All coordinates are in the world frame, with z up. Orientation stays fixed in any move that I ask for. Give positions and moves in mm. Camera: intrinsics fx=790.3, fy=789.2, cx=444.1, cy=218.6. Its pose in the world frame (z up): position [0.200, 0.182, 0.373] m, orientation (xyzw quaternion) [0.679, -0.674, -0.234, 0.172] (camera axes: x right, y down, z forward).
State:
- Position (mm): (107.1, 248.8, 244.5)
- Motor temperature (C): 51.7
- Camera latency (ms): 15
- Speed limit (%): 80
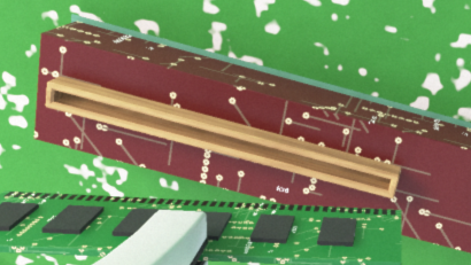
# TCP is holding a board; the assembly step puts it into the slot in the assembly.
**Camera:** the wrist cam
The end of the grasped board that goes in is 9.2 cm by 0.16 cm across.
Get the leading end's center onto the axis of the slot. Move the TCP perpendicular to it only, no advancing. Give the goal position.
(111.7, 254.3, 243.9)
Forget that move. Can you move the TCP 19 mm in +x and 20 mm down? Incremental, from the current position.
(19.0, 0.0, -20.0)
